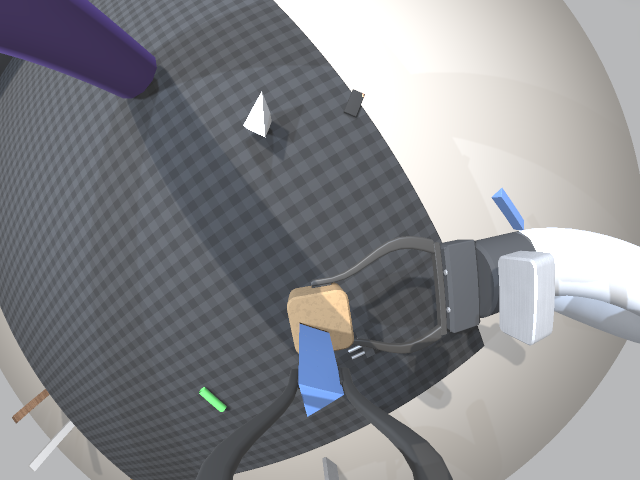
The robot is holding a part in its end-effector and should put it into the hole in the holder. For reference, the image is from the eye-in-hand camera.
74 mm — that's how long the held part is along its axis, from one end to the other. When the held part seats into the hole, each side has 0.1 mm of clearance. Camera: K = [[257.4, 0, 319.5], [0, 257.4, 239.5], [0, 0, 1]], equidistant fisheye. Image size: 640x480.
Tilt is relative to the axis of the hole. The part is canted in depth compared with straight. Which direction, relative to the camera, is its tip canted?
Toward the camera
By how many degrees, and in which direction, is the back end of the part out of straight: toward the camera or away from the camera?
5°, away from the camera
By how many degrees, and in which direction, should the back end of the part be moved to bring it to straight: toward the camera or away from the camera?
5°, toward the camera
